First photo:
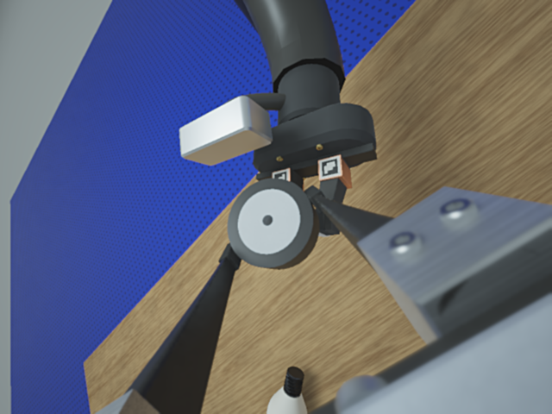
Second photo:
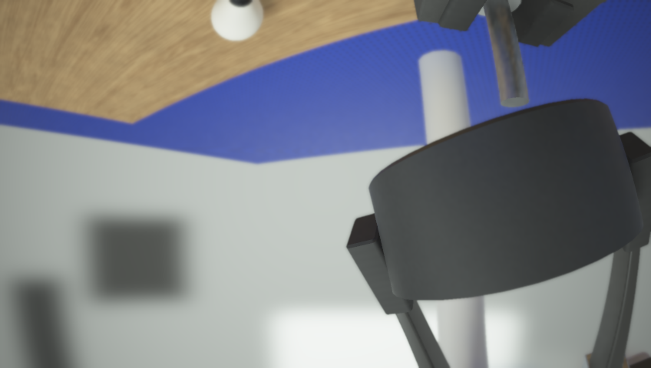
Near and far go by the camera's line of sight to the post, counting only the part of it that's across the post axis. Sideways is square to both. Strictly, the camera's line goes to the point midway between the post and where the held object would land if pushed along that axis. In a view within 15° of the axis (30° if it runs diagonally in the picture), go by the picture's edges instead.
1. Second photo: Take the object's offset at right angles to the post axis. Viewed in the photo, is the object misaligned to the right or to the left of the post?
Left

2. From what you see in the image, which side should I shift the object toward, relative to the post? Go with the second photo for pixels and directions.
The right

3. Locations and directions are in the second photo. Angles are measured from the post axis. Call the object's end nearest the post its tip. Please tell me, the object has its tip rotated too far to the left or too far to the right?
Too far to the left.

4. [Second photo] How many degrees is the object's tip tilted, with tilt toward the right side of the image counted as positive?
-15°
